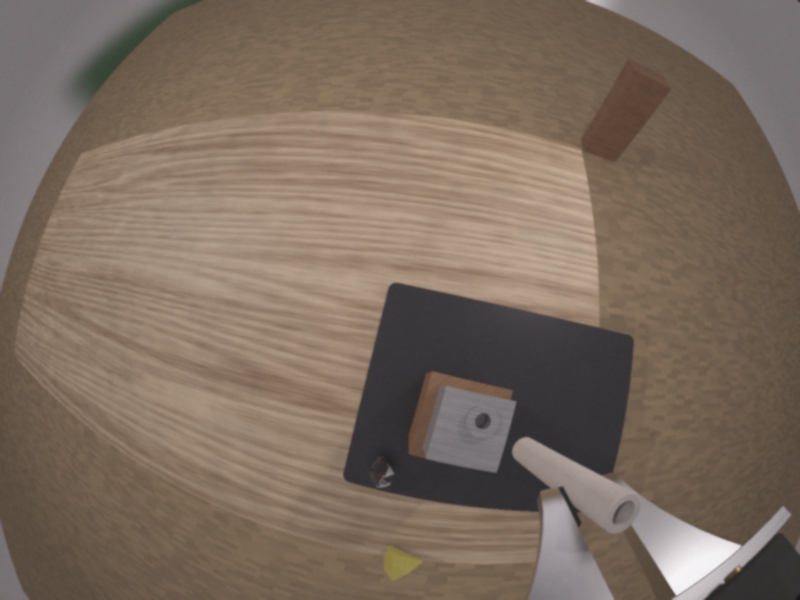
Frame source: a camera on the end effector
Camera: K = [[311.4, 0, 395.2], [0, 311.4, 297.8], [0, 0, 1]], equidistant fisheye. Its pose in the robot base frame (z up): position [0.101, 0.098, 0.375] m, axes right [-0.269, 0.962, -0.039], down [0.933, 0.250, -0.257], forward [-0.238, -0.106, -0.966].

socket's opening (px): (482, 421)
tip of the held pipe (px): (524, 449)
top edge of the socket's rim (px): (482, 413)
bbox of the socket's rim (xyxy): [474, 413, 490, 429]
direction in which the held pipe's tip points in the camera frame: [0.04, 0.21, 0.98]
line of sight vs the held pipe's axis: 27°
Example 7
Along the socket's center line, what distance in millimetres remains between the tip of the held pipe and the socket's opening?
Unclear at this size: probably 82 to 107 mm. A closer look would settle it.
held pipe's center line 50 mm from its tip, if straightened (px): (575, 477)
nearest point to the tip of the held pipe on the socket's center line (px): (525, 443)
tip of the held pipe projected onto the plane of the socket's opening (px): (482, 425)
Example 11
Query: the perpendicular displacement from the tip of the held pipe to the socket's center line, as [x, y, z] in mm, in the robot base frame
[-3.1, -0.2, 0.0]
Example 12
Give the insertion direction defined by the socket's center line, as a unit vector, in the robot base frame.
[0.00, 0.00, -1.00]
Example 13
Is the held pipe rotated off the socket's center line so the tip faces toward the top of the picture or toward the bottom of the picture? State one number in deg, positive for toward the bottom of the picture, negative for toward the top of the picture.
-3
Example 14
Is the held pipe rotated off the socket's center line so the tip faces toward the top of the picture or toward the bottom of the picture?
up
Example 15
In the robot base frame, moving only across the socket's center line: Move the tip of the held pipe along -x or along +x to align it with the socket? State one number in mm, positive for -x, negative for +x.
3
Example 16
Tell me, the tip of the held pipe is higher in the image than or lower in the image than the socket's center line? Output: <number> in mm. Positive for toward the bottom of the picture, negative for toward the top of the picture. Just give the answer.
3
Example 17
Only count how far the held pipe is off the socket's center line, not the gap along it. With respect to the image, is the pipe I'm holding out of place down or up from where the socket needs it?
down
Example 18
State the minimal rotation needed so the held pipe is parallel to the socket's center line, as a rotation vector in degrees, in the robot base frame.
[1, -2, 0]
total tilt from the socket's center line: 3°
